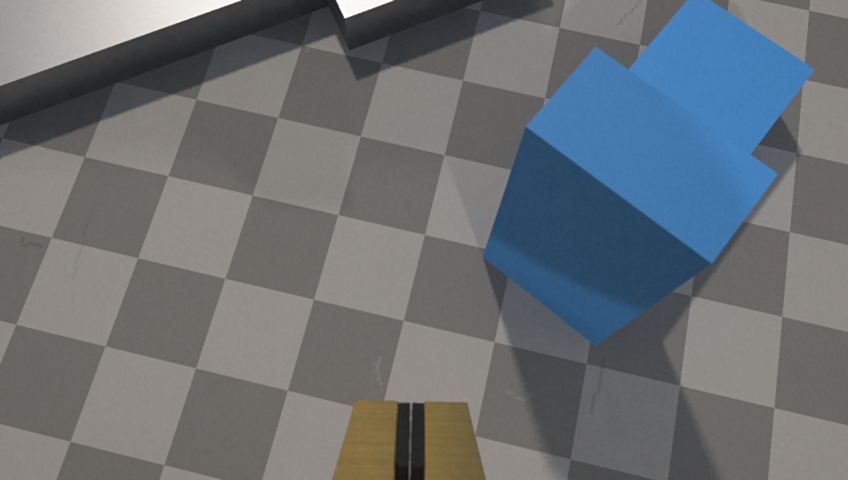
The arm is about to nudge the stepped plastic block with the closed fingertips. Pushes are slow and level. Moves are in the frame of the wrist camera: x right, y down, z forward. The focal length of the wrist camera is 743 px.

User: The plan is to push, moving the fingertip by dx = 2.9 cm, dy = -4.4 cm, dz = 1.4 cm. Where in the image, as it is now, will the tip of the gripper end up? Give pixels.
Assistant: [582, 153]

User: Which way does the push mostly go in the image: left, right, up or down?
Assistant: up

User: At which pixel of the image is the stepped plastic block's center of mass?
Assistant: [634, 177]

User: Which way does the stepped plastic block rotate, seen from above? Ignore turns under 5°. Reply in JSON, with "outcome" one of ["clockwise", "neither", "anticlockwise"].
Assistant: {"outcome": "clockwise"}

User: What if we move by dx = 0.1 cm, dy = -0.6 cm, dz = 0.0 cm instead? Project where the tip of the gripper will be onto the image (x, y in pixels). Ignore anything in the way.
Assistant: [419, 393]

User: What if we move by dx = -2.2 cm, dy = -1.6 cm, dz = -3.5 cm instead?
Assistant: [195, 363]
